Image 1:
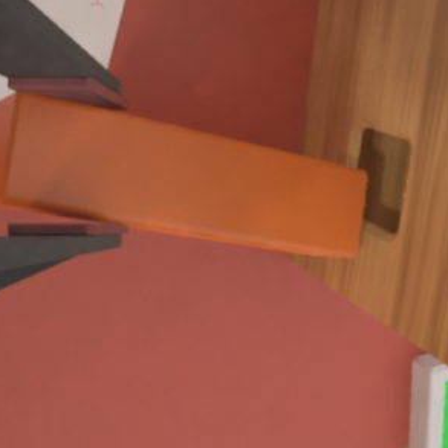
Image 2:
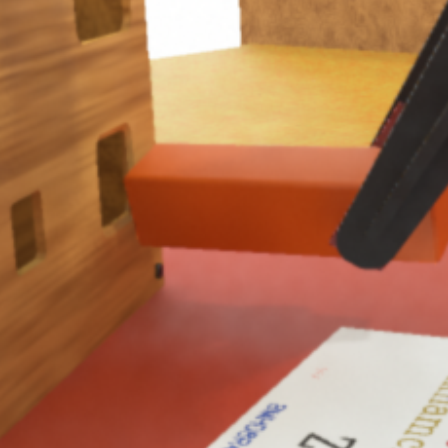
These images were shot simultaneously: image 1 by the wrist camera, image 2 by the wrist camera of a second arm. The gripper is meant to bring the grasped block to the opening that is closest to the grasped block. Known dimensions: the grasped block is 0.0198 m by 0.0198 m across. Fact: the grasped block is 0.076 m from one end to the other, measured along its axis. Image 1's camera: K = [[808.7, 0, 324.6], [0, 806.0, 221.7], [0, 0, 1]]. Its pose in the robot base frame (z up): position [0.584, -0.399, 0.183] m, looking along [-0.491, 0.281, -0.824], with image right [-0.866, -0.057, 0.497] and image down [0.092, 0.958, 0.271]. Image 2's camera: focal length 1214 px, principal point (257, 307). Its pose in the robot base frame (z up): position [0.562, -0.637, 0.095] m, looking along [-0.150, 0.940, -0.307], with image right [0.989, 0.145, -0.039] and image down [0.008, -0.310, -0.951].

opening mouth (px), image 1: (373, 179)
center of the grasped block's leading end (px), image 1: (339, 214)
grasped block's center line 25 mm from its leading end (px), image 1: (245, 196)
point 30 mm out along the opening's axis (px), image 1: (253, 175)
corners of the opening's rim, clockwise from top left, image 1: (355, 124), (409, 141), (393, 237), (342, 212)
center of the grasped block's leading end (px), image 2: (147, 194)
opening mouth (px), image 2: (117, 179)
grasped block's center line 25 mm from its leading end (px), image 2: (238, 197)
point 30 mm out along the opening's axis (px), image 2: (237, 180)
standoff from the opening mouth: 3.8 mm
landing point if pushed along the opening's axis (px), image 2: (132, 193)
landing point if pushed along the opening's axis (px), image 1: (353, 214)
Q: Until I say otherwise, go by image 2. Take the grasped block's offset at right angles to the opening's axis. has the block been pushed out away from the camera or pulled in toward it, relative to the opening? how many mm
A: pushed out away from the camera, 11.0 mm
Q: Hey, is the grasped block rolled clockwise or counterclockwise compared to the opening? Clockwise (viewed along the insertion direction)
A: counterclockwise
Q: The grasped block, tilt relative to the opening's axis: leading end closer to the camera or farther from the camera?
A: farther
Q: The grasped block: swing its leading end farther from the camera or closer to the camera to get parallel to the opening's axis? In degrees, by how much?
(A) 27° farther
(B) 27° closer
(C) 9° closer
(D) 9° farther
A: C
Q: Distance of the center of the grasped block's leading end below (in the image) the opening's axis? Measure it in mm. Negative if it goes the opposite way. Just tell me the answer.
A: 3.6
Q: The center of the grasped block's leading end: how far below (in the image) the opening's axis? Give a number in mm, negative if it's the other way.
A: 3.6
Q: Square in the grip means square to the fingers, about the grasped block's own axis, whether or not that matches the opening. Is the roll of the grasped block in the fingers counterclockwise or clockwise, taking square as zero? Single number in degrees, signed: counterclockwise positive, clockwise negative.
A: 0
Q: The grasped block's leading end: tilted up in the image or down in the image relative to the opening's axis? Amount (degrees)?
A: 1° up
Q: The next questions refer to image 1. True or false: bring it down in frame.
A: False
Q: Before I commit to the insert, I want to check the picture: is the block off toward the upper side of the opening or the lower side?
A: It's off toward the lower side in the picture.
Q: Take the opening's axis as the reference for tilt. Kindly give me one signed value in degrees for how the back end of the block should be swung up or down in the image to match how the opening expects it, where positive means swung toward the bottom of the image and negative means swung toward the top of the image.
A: +9°
